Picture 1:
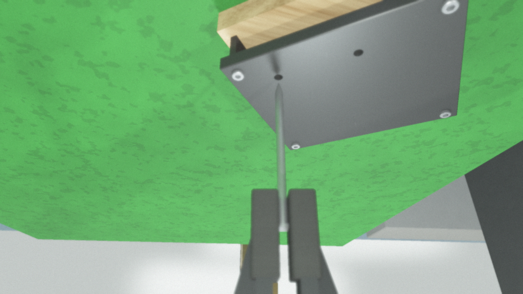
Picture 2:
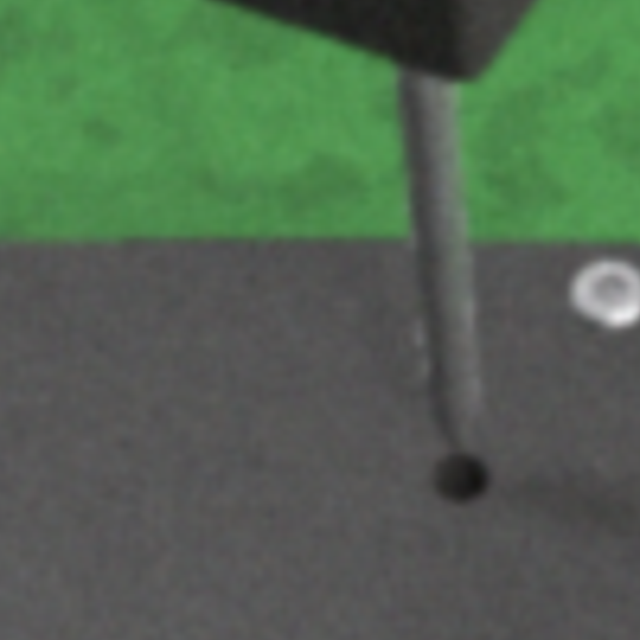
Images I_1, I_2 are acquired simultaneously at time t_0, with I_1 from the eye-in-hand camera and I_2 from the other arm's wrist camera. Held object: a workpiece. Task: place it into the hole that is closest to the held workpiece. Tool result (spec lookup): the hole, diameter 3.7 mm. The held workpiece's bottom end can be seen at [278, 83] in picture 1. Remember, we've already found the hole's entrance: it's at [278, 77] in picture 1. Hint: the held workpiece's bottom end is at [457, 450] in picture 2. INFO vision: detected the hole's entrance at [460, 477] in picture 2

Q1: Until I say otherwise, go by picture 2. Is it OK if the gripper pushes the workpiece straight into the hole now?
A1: Yes. It's lined up and straight, so push it straight in.
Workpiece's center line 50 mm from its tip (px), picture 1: [282, 201]
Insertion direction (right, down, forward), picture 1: [0.00, -0.88, 0.47]
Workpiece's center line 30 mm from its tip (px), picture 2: [430, 137]
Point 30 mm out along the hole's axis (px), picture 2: [440, 174]
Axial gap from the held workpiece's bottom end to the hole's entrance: 3.1 mm
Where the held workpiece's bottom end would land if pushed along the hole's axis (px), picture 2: [459, 477]
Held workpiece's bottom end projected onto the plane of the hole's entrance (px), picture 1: [278, 77]
